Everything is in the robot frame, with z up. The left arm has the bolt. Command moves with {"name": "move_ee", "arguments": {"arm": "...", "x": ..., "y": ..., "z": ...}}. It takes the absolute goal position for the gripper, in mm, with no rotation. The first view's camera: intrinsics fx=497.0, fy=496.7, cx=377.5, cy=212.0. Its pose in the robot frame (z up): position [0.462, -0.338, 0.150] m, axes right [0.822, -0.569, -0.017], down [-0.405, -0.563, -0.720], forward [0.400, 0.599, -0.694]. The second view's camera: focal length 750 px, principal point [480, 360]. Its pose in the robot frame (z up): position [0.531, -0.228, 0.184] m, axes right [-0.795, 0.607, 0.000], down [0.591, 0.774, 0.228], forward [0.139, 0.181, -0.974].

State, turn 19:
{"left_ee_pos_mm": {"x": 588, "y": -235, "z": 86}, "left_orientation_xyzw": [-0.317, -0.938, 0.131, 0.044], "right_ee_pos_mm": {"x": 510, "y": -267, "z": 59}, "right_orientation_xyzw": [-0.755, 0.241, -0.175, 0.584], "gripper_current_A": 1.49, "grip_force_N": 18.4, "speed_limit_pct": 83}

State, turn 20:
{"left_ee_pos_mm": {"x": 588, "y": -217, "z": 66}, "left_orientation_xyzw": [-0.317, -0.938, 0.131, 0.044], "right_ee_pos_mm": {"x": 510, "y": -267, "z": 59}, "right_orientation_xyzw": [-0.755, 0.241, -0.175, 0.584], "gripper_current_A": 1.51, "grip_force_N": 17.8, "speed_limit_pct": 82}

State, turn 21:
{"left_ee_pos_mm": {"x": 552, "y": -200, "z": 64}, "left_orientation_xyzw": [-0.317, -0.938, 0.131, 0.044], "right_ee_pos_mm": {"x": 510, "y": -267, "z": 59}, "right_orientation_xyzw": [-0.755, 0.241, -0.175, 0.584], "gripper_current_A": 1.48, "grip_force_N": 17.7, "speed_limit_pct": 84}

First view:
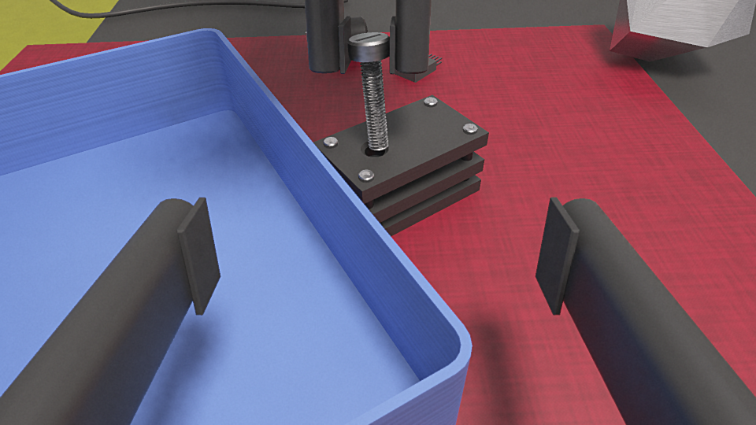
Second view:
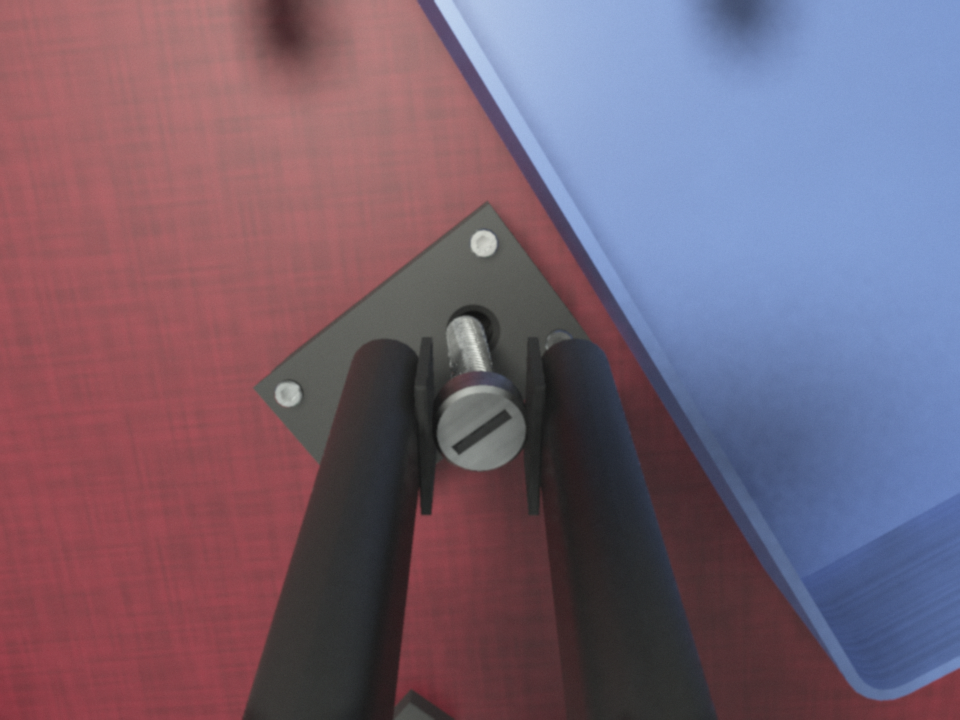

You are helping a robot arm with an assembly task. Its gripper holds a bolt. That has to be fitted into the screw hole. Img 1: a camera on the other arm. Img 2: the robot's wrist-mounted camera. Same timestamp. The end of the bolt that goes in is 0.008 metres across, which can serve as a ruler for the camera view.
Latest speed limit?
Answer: 84%
